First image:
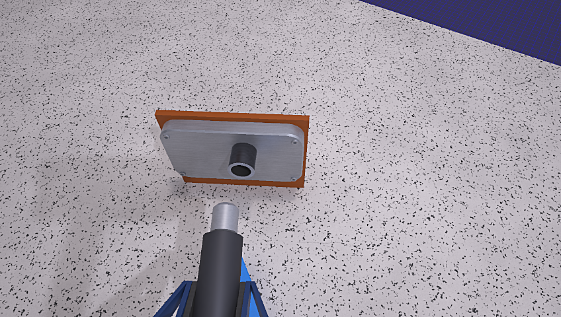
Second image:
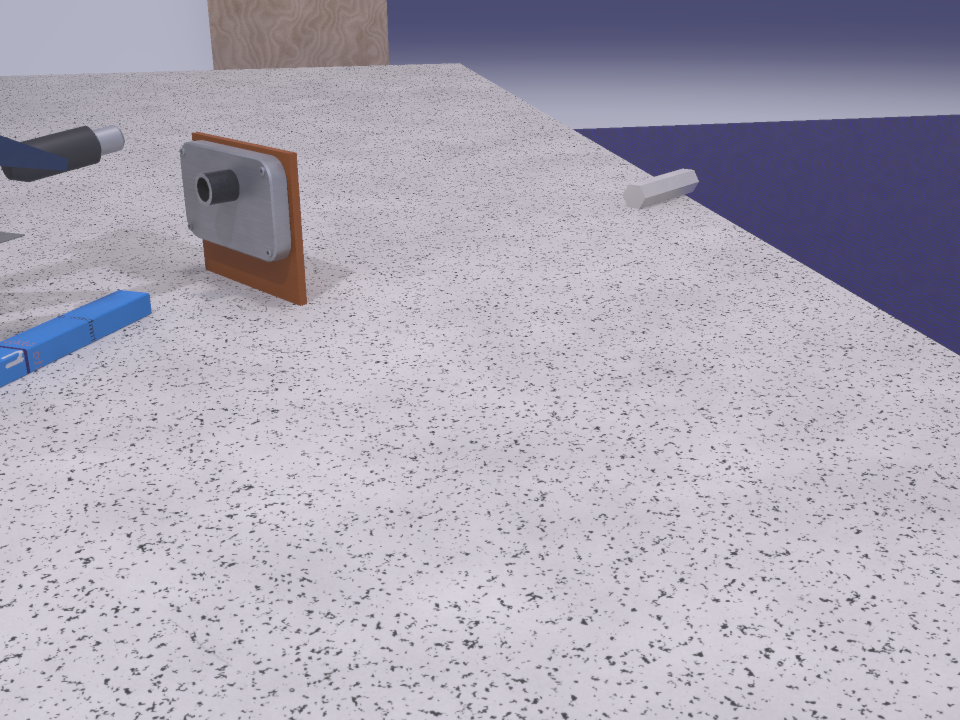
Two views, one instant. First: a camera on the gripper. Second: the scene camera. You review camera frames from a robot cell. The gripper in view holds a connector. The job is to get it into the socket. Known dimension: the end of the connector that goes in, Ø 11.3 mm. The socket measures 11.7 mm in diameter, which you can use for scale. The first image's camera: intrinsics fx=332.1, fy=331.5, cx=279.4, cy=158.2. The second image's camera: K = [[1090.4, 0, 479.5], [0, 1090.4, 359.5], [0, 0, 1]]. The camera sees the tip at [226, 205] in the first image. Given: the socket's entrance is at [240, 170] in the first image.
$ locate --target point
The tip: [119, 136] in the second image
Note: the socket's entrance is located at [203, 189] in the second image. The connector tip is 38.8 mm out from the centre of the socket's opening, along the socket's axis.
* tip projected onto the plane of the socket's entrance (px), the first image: [238, 138]
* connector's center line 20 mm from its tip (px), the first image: [221, 251]
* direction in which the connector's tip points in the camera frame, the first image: [0.01, -0.87, 0.50]
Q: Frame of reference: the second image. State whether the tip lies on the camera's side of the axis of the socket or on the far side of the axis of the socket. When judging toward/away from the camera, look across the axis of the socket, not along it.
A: camera's side
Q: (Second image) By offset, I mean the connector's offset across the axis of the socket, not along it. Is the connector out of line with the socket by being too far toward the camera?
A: Yes
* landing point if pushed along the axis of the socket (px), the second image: [199, 127]
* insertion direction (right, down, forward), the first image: [0.06, -0.80, 0.60]
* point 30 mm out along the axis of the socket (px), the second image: [144, 199]
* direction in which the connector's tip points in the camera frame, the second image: [0.70, -0.37, 0.62]
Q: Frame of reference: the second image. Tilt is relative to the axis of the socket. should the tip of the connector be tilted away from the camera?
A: no
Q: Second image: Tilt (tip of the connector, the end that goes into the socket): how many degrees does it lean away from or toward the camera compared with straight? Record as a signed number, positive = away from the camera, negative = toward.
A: 1.6°
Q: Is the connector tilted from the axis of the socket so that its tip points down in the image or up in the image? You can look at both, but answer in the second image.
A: up
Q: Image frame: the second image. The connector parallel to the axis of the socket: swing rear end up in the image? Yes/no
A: yes
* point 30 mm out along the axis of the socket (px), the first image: [233, 217]
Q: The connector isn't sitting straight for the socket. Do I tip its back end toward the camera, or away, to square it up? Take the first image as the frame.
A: Toward
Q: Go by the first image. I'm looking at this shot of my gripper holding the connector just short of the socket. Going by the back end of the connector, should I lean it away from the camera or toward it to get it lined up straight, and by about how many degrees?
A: Toward the camera, 6.1°
